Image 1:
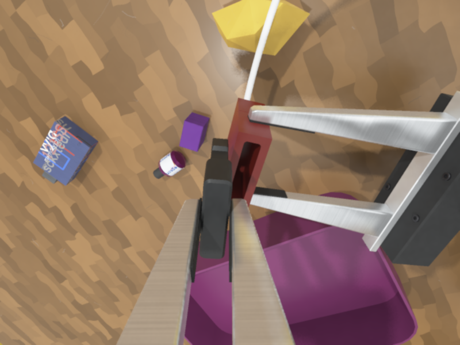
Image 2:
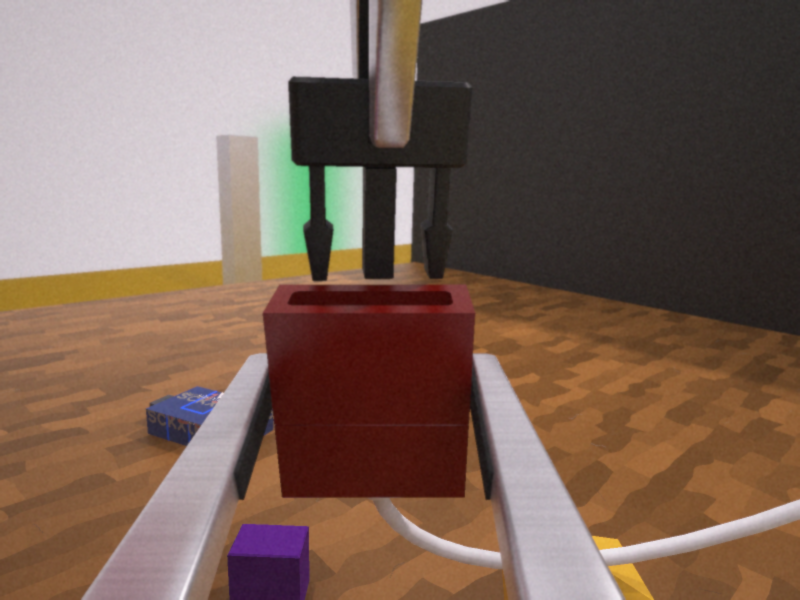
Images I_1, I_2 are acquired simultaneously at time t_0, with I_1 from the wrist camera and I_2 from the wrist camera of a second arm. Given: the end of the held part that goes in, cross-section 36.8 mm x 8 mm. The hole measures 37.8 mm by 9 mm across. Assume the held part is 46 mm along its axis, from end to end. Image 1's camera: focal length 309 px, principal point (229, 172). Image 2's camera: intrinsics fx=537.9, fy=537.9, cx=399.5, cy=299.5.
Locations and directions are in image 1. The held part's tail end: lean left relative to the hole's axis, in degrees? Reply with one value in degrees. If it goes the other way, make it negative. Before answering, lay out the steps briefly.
Leading end at (218, 166)
30 mm back along its center line: (216, 200)
If it were straight, that would be at (214, 201)
The difference has a component of 1.3 px right
At about 2.23 px/mm, that's 1.3 / 2.23 = 0.6 mm
Its tail end leans asin(0.6 / 30) = 1° that way, so its leading end points left
Answer: -1
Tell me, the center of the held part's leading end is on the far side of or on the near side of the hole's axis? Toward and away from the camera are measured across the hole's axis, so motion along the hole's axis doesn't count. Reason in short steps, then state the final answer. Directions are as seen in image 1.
Image 1: leading end at (218, 166), hole at (243, 173)
Image 2: leading end at (377, 274), hole at (370, 297)
Let g be the gap along the axis, d the offset away from image 1's camera, and s the offset to the right in image 1
s ≈ -13.7 mm
In image 1 it looks -3.8 mm out along the axis: 0.54 g + 0.84 d + 0.06 s = -3.8
In image 2 it looks 6.0 mm out along the axis: 0.93 g - 0.06 d - 0.37 s = 6.0
Solving: g = 0.7 mm, d = -4.0 mm
Answer: Near side
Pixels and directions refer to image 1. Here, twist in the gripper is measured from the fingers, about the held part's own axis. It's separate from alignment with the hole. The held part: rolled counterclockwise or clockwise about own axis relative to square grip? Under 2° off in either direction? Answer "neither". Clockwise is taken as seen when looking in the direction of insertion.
Clockwise
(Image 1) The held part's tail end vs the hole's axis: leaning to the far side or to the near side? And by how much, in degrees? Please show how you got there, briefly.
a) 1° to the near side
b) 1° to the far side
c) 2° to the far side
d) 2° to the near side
Leading end at (218, 166)
30 mm back along its center line: (216, 200)
If it were straight, that would be at (214, 201)
The difference has a component of 1.6 px to the near side
At about 1.78 px/mm, that's 1.6 / 1.78 = 0.9 mm
Its tail end leans asin(0.9 / 30) = 2° that way, so its leading end points to the far side
Answer: d
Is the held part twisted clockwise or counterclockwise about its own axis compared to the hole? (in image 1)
Counterclockwise
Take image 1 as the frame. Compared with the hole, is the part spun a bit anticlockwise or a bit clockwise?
anticlockwise
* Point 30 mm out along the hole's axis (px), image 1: (244, 208)
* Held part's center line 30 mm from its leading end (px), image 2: (379, 155)
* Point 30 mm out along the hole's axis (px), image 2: (368, 166)
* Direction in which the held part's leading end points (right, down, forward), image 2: [-0.03, 0.92, 0.39]
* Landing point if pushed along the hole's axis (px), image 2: (377, 277)
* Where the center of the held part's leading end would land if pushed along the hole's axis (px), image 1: (218, 166)
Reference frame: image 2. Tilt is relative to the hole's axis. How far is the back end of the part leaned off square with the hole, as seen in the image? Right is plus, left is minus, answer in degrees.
2°
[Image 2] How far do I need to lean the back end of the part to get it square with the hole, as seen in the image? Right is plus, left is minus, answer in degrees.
-2°
